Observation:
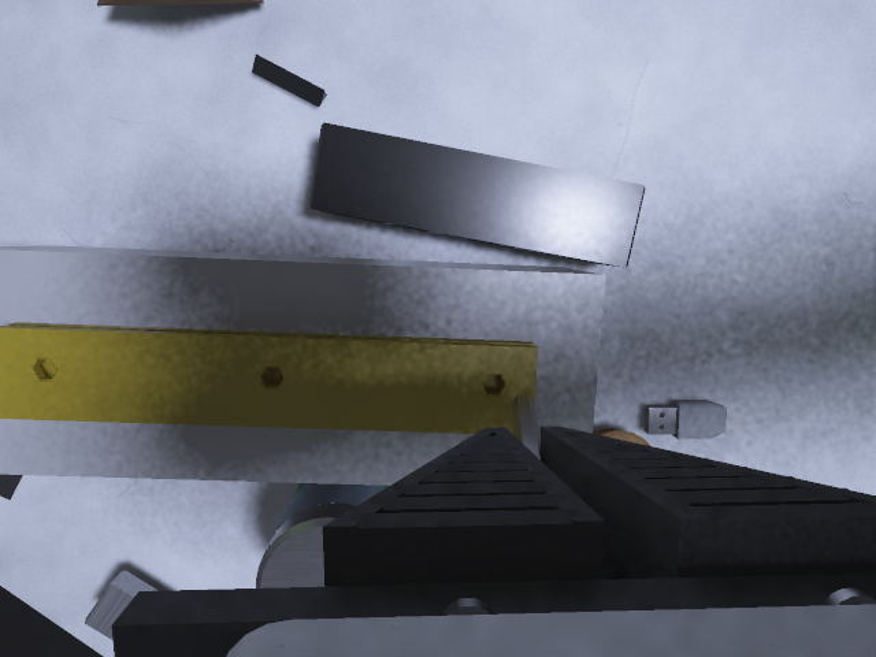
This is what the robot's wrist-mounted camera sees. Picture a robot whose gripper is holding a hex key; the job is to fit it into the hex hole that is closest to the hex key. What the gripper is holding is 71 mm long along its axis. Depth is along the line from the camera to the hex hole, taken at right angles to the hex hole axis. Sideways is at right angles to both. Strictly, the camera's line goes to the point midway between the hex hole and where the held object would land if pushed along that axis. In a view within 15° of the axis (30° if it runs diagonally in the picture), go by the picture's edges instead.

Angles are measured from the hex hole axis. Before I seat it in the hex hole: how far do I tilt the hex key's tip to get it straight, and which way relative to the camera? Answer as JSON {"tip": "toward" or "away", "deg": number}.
{"tip": "toward", "deg": 4.0}

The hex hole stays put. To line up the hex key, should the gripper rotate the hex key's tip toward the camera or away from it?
Rotate the tip 4.0° toward the camera.

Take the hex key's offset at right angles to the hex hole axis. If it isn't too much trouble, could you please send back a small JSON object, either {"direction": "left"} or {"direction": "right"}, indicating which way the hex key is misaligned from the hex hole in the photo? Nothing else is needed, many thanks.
{"direction": "right"}

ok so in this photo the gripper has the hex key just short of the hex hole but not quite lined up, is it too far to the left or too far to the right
too far to the right

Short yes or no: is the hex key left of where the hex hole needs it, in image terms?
No

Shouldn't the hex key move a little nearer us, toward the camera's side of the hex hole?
Yes

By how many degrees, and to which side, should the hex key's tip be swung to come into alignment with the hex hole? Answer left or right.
6.5 degrees, left

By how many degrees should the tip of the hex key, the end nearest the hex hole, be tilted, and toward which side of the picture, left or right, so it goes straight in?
6.5° to the left

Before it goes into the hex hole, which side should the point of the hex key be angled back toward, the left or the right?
It should be angled back toward the left.
